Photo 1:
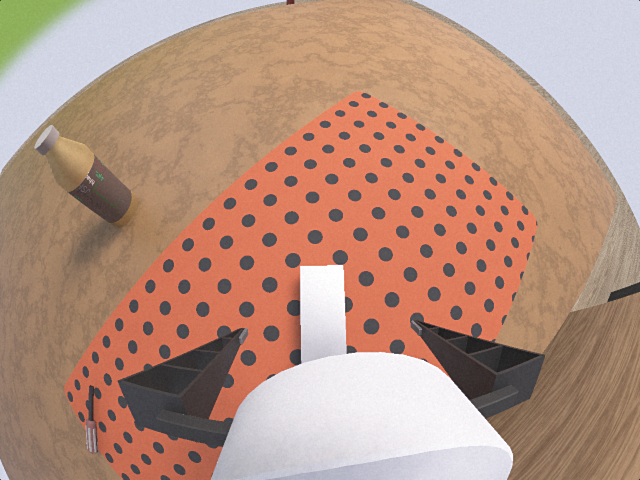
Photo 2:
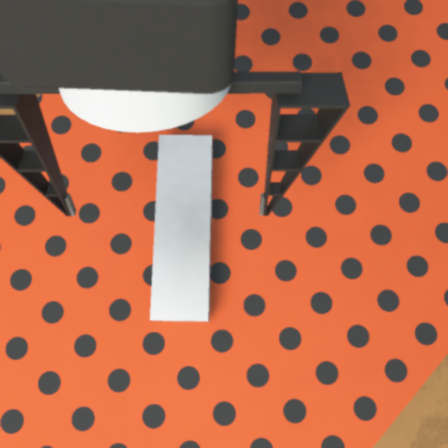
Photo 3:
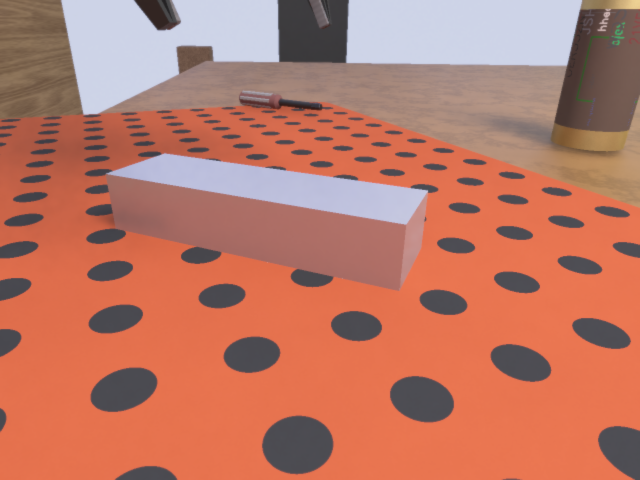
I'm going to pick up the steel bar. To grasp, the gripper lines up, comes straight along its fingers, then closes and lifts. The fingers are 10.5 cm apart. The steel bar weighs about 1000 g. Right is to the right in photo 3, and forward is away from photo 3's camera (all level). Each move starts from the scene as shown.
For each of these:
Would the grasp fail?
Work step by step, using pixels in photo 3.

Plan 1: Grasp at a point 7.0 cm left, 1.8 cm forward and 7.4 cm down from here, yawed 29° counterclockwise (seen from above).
Open fingertips: (150, 169) and (88, 253)
Their height above the table: 1.1 cm
Way in: clear.
The fingers overlap it by 1.5 cm from their tips.
They meet a corner or a slope.
That's too steep for friction to hold.
Answer: Yes

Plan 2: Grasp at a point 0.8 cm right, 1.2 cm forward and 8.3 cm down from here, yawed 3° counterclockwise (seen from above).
Open fingertips: (242, 282) and (330, 191)
Their height above the table: 0.3 cm
Way in: clear.
The fingers overlap it by 2.7 cm from their tips.
Width at the pads: 3.8 cm
Once gripped, the pads press on it head-on.
Weight: about 1000 g
Center of mass: (262, 210)
The pads can hold that.
Answer: No

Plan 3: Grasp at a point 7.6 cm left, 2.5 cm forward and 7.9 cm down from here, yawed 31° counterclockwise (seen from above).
Open fingertips: (139, 174) and (86, 258)
Their height above the table: 0.6 cm
Way in: clear.
The fingers overlap it by 0.2 cm from their tips.
They only catch its edge, so the first finger pushes it aside.
Answer: Yes
